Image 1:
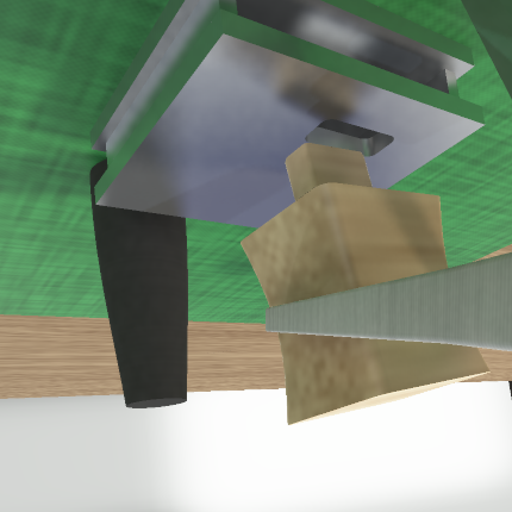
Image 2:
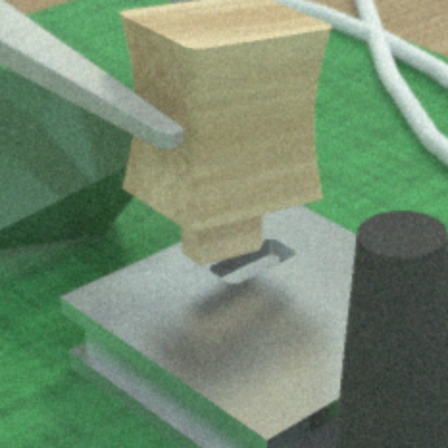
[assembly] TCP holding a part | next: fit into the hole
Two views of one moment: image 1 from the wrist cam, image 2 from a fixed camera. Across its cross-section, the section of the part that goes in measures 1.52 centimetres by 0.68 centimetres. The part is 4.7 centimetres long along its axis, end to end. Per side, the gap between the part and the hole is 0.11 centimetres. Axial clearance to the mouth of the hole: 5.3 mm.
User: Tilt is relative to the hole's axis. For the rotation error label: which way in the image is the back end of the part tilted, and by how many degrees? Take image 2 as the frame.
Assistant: Right, 5°
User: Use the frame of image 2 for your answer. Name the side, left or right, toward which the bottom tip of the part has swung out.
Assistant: left
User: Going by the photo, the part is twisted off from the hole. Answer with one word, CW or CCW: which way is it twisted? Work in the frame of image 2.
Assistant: CW
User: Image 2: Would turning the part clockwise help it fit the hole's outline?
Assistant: No.
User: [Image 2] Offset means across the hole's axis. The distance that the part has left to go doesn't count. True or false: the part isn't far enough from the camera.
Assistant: True
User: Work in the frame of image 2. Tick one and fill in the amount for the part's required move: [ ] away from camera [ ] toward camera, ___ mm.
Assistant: Away from camera, 4 mm
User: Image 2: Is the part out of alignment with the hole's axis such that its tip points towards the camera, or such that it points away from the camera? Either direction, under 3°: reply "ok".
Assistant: Towards
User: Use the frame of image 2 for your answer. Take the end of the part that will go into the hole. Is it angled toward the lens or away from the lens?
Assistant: Toward the lens
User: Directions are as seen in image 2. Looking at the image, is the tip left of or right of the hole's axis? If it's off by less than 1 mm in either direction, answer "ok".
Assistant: Left
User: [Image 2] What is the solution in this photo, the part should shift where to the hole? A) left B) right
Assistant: B
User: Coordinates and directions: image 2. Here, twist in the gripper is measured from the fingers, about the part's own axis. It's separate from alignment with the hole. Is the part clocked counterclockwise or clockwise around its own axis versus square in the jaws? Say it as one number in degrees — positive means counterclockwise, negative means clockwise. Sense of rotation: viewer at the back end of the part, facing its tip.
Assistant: -13
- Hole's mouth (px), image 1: [350, 139]
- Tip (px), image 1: [324, 155]
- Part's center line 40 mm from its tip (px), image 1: [380, 360]
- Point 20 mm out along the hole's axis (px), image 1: [364, 235]
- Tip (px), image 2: [222, 251]
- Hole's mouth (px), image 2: [252, 260]
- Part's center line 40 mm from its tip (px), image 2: [226, 56]
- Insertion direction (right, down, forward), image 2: [-0.02, 0.84, 0.55]
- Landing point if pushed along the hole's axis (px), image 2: [223, 273]
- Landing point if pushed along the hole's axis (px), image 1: [320, 130]
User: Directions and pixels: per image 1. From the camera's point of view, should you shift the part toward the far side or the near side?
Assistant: The far side
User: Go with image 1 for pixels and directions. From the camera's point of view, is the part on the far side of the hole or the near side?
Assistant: The near side
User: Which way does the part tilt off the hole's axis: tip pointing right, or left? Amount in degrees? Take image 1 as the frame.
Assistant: Left, 7°
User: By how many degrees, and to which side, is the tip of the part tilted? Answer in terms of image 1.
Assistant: 7° to the left
